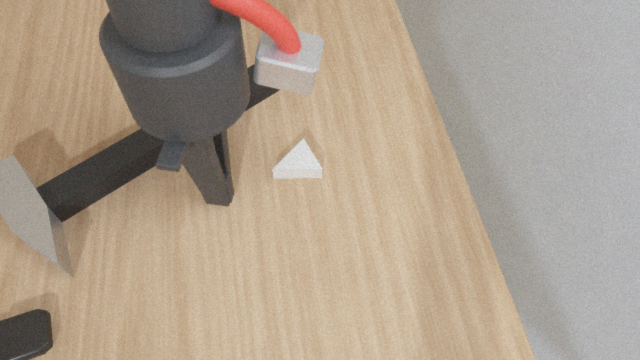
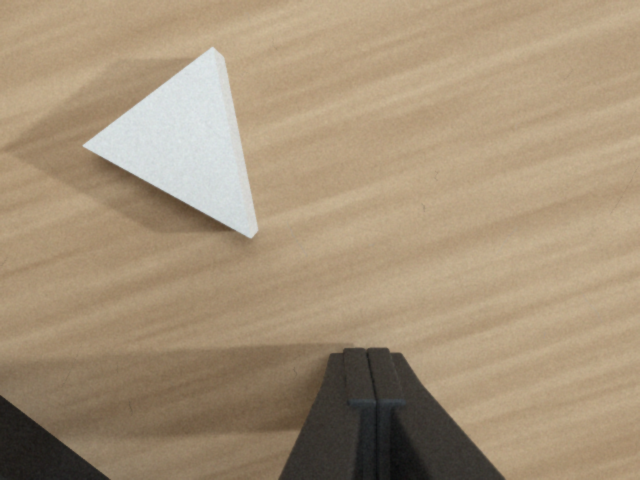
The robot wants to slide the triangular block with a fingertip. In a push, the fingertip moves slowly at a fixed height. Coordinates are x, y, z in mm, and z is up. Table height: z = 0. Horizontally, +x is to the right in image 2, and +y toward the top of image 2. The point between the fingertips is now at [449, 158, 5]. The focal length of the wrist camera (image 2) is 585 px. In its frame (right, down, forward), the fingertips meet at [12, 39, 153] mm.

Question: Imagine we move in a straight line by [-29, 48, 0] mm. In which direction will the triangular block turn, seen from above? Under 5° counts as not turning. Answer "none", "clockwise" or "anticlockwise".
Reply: none
